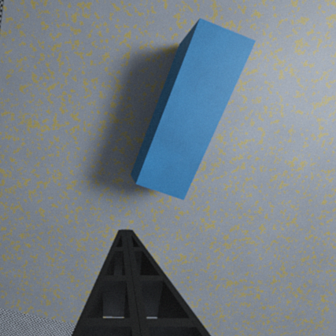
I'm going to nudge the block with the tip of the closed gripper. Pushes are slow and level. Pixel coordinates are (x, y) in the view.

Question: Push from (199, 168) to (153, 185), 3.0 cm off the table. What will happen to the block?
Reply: It slides, and turns clockwise by about 20° (seen from above).
